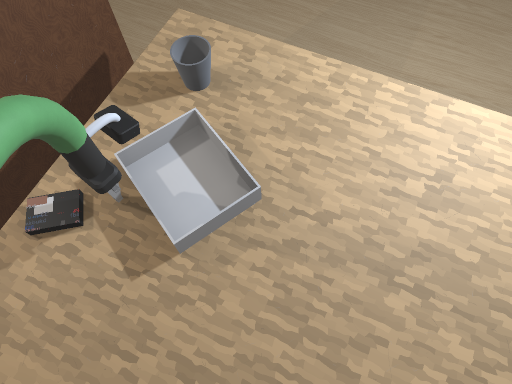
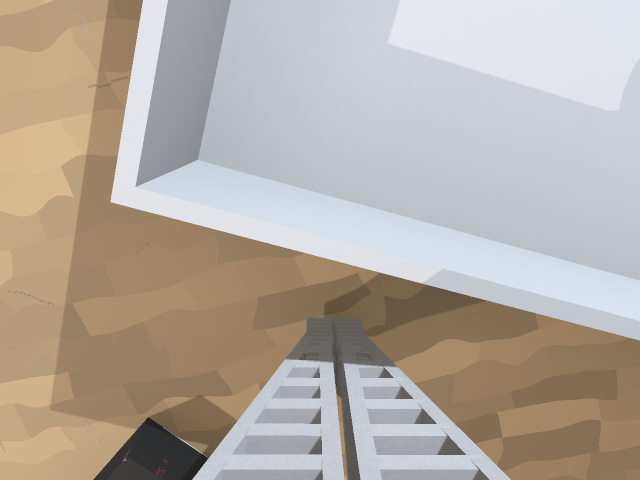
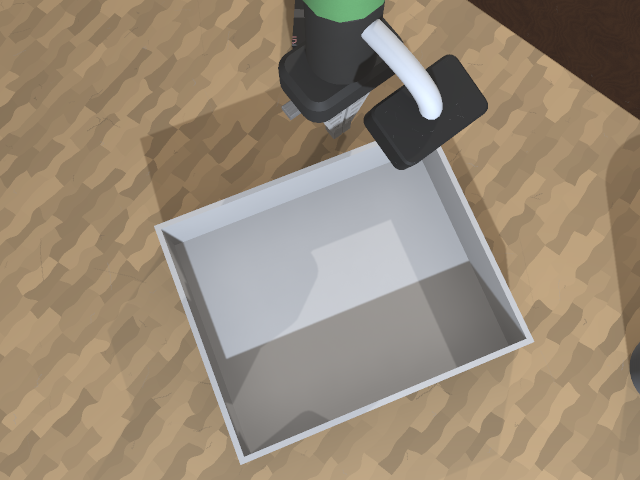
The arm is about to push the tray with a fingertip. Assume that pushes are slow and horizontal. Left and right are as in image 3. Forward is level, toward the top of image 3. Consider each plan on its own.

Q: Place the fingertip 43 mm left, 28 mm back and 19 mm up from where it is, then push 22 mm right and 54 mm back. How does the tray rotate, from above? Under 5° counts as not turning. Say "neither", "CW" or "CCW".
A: neither

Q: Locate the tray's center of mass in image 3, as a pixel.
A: (339, 291)

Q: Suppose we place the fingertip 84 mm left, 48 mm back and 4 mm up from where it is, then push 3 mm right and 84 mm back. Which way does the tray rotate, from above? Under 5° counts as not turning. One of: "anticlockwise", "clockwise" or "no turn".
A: anticlockwise

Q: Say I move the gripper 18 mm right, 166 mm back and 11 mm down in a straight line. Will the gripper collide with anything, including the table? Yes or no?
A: Yes

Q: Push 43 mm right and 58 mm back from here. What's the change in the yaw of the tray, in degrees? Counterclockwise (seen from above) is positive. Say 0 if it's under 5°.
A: -14

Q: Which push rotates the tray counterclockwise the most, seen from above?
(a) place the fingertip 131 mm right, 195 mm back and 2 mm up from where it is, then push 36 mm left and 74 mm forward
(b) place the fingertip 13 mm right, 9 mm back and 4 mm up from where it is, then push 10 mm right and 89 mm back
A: (a)

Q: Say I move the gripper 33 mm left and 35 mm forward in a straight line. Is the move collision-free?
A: Yes.
